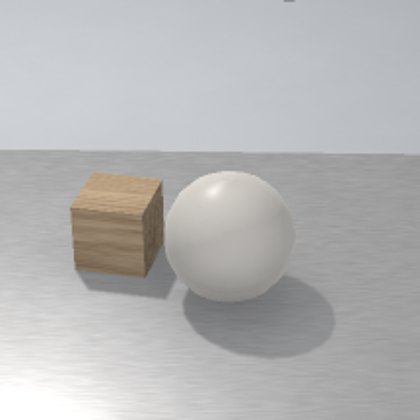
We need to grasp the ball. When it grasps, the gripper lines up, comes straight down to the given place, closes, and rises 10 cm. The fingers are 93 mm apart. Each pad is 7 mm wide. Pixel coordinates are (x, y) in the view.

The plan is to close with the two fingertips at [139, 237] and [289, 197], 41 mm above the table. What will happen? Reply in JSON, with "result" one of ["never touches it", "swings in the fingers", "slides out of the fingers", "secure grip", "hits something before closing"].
{"result": "secure grip"}
